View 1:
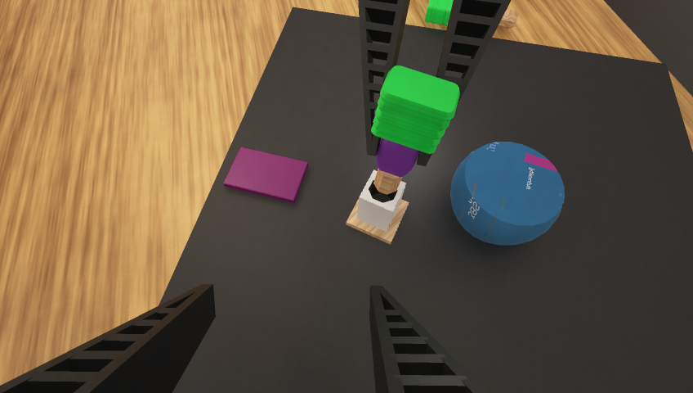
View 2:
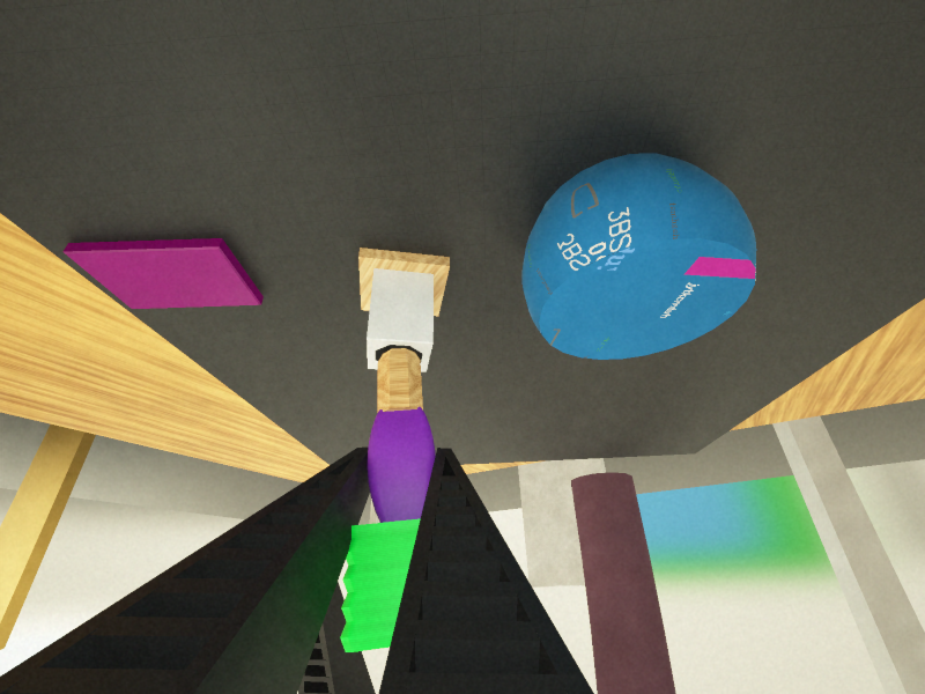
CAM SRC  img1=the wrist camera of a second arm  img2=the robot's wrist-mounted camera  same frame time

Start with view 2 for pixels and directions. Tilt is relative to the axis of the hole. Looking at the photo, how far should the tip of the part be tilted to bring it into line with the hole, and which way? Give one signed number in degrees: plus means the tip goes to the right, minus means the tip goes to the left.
4.2°
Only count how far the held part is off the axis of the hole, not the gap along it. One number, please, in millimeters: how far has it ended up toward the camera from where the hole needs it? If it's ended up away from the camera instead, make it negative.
+2.7 mm
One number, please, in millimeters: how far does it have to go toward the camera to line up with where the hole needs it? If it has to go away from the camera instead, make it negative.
-2.7 mm
